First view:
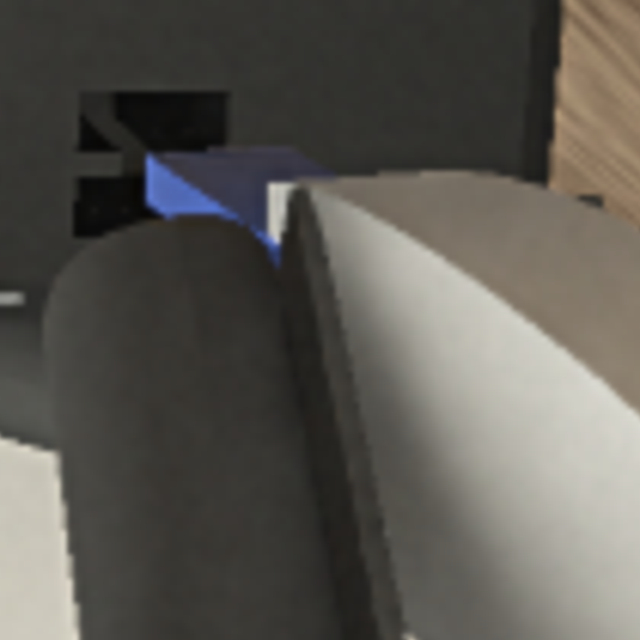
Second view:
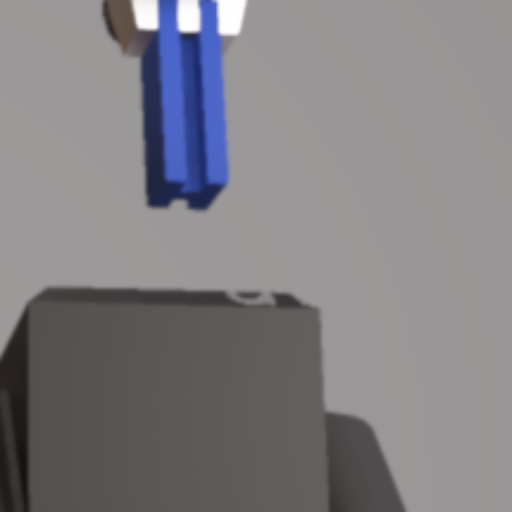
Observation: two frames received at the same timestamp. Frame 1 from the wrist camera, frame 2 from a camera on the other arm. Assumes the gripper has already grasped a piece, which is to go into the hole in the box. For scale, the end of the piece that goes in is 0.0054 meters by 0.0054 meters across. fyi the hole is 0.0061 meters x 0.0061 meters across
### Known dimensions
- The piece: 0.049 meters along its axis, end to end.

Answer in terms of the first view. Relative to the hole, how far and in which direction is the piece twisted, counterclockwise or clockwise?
It's twisted 4° counterclockwise.
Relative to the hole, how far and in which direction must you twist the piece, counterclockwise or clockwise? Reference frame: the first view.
Twist it 4° clockwise.
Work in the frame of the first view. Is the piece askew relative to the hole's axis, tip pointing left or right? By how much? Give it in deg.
Left, 4 degrees
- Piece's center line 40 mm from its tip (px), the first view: (617, 502)
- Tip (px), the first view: (214, 219)
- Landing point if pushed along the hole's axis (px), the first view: (153, 161)
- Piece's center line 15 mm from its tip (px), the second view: (179, 39)
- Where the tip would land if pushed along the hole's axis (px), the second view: (190, 326)
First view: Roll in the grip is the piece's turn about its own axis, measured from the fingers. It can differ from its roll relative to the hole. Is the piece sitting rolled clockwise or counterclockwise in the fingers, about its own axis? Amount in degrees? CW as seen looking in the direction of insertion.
Counterclockwise, 4 degrees
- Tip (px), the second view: (187, 196)
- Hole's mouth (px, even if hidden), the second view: (192, 325)
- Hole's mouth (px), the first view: (151, 165)
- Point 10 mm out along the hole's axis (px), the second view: (189, 212)
